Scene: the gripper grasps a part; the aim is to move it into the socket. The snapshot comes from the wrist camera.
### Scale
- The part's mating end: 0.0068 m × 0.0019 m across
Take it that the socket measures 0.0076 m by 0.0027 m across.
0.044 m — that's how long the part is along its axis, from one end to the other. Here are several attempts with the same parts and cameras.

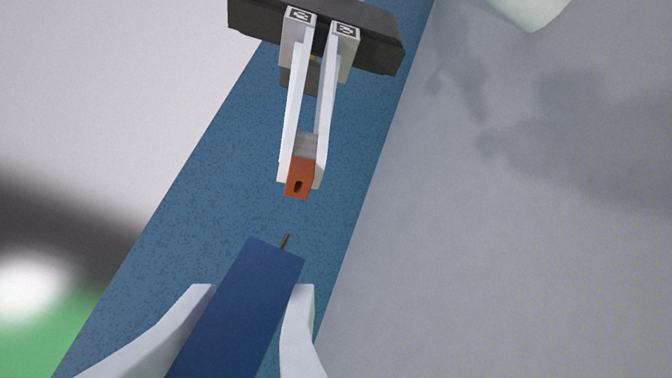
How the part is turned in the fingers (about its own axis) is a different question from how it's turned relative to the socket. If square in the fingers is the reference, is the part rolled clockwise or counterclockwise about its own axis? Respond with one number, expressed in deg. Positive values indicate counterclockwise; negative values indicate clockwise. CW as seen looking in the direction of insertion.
-13
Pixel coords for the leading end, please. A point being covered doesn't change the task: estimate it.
(286, 237)
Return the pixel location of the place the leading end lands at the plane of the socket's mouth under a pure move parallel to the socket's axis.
(294, 186)

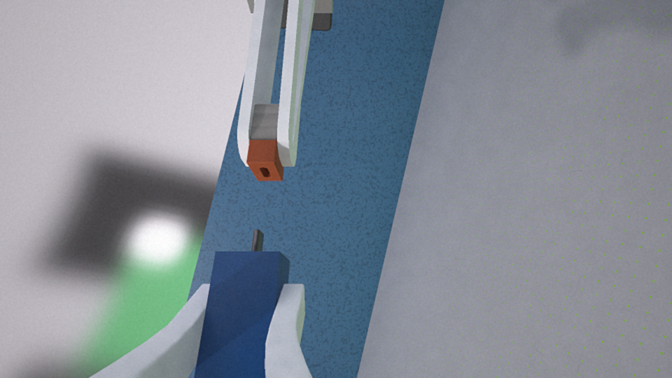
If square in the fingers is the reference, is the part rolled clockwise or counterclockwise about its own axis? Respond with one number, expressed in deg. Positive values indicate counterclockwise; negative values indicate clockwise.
0
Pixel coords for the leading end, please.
(259, 232)
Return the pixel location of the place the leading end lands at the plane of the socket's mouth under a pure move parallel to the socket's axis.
(265, 172)

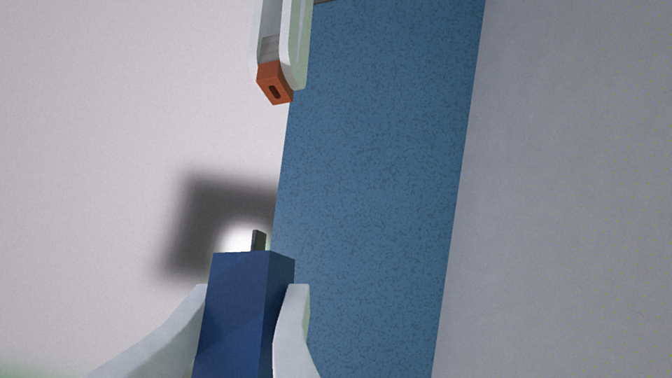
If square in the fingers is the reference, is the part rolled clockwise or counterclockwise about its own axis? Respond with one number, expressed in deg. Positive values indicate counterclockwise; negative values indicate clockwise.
15
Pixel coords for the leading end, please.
(259, 232)
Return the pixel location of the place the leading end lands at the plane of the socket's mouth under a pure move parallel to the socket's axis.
(275, 92)

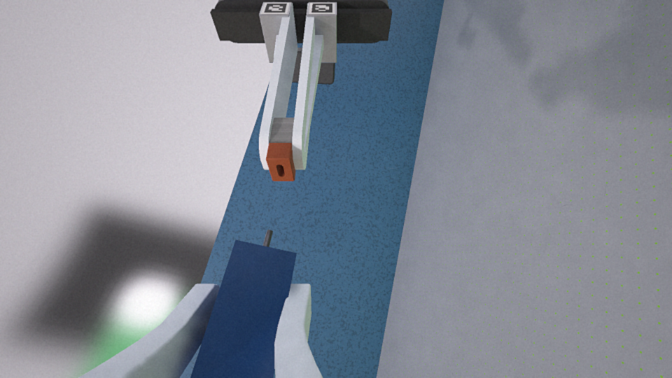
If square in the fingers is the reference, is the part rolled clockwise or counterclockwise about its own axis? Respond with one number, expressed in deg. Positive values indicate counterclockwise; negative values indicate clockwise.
-19
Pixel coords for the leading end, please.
(269, 233)
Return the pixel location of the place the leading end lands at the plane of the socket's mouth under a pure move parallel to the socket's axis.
(279, 164)

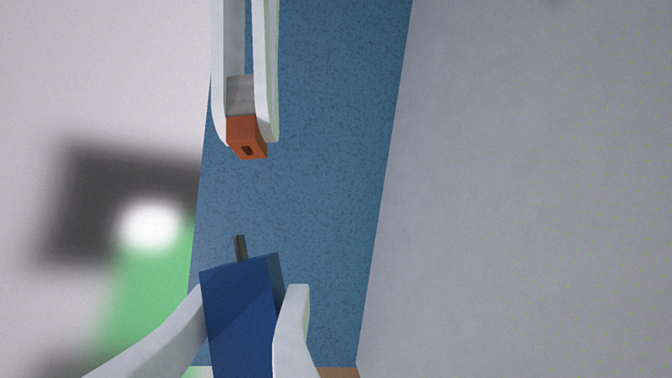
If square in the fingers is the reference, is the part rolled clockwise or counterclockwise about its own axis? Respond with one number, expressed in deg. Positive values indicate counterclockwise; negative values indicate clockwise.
-2
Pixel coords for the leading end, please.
(238, 235)
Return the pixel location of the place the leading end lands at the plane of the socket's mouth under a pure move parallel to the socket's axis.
(238, 152)

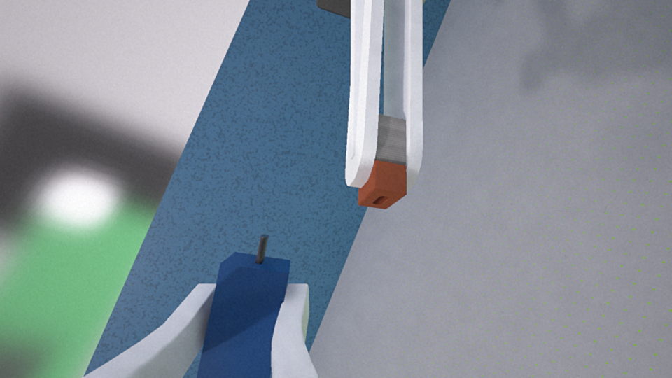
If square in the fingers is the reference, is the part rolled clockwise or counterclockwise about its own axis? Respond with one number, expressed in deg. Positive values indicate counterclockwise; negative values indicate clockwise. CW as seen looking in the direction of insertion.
-9
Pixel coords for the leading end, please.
(264, 235)
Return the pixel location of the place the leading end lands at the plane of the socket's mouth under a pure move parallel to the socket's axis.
(271, 198)

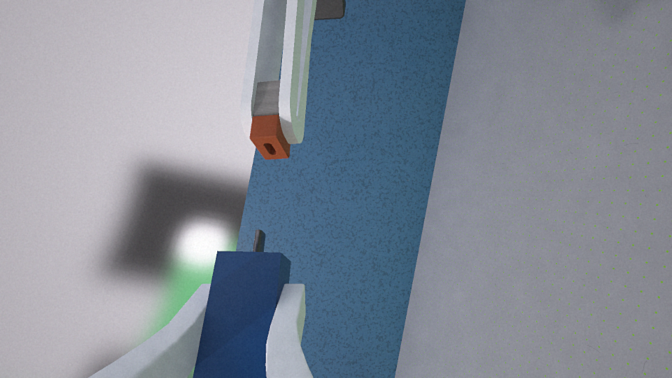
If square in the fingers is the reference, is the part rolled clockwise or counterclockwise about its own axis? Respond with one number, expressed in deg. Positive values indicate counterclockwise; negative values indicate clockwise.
0
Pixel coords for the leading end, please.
(260, 232)
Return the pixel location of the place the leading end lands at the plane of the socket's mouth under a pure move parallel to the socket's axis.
(269, 154)

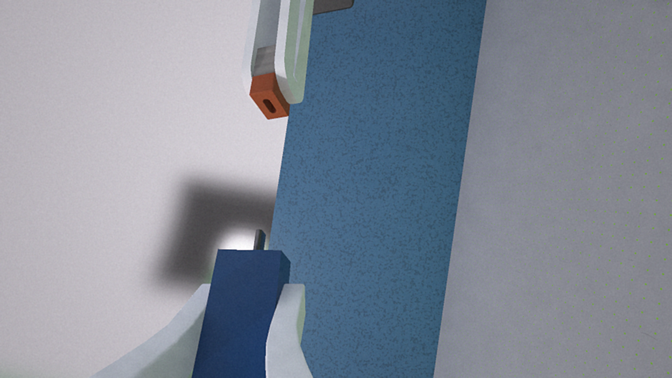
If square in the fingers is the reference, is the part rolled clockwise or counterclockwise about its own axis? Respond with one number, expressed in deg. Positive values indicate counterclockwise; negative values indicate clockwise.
0
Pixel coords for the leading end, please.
(261, 232)
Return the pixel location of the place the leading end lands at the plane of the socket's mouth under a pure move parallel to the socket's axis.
(275, 115)
